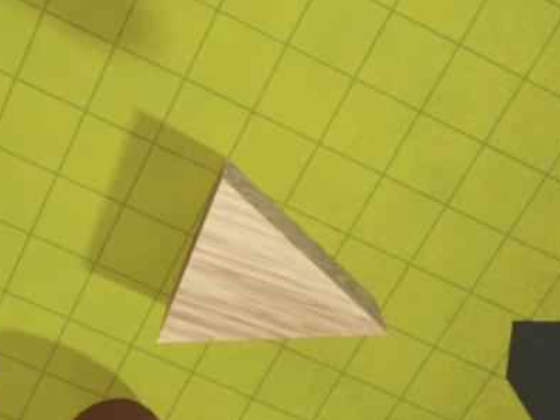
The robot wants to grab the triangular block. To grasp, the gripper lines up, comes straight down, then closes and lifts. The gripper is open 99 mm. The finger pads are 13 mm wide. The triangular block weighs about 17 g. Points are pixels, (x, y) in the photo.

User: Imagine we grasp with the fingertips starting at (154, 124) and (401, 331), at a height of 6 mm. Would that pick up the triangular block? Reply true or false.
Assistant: true
